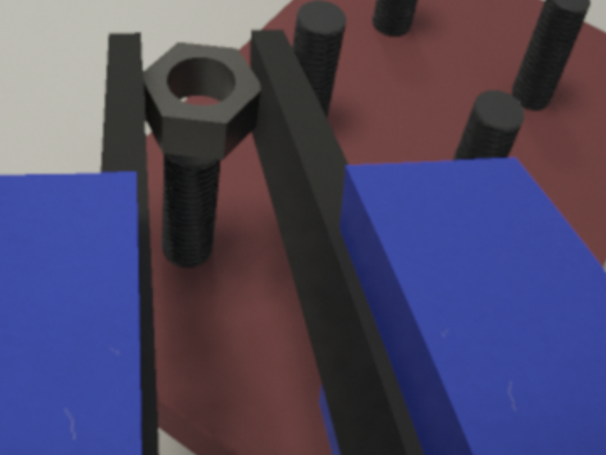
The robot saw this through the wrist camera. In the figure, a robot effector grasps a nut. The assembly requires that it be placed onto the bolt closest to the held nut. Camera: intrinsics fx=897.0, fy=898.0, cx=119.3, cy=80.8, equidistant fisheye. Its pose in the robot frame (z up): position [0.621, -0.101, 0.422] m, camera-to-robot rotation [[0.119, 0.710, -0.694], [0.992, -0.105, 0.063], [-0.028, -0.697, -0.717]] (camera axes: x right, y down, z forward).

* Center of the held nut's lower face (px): (199, 119)
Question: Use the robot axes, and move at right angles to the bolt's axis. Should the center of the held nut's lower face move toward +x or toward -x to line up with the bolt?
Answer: -x
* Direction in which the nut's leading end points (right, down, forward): [0.03, 0.71, 0.70]
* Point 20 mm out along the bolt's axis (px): (198, 31)
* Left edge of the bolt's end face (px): (164, 142)
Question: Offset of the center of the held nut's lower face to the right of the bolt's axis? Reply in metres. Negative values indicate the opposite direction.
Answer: +0.0006
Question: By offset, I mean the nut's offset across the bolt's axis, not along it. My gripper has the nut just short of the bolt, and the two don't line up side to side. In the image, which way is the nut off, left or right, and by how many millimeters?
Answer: Right, 0.6 mm
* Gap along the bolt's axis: 0.0067 m
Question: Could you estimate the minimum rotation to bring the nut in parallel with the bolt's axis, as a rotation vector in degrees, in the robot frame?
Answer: [0, 1, 0]
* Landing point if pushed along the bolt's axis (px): (197, 154)
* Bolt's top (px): (193, 143)
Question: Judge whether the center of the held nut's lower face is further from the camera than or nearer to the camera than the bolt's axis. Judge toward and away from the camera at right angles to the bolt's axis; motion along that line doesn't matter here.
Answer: Nearer
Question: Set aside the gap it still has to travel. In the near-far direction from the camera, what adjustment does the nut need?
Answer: Move it farther from the camera.
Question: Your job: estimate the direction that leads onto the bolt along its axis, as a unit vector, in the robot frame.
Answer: [0.00, 0.00, -1.00]
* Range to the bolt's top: 11.8 cm
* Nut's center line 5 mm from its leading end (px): (200, 91)
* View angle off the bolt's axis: 40.2°
